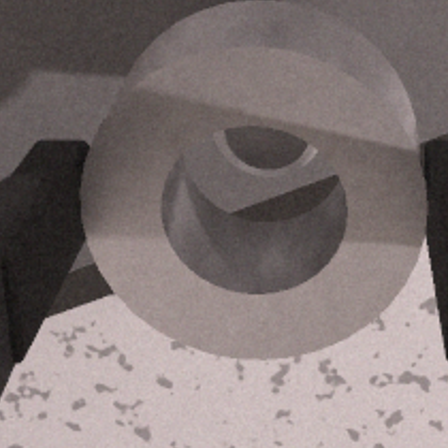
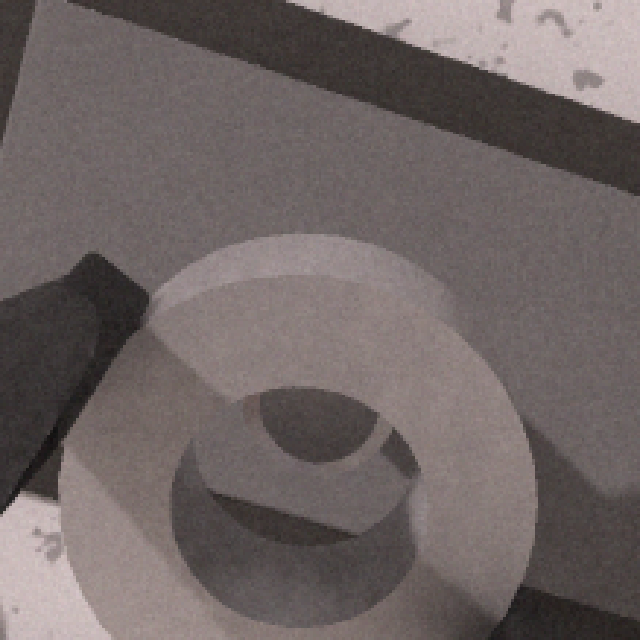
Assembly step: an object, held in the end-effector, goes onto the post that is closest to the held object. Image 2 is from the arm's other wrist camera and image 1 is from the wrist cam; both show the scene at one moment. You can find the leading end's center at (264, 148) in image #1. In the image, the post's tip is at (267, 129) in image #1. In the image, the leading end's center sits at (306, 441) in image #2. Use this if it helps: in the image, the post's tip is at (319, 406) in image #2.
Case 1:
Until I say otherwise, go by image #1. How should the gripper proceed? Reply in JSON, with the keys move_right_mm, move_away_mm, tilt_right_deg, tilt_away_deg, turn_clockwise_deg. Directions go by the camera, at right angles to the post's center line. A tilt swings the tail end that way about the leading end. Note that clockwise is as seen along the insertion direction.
{"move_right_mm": -0.1, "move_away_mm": 1.2, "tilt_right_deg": 0, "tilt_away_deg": 0, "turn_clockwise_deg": 0}
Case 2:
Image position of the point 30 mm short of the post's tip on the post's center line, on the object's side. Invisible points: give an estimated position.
(252, 222)
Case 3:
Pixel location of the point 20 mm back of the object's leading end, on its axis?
(254, 212)
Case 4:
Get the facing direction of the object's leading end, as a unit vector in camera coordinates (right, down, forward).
[0.00, -0.41, 0.91]
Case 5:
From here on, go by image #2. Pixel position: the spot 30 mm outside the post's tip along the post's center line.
(310, 503)
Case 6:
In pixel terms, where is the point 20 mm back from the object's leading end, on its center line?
(299, 510)
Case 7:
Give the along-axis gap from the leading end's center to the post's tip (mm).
9.8 mm
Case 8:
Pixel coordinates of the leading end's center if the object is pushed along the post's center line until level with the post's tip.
(310, 413)
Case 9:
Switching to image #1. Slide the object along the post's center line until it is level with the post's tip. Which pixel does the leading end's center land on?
(269, 122)
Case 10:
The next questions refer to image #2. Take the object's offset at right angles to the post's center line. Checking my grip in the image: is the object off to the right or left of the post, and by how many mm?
Left, 0.9 mm
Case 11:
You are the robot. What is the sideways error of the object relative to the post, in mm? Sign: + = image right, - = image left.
-0.9 mm
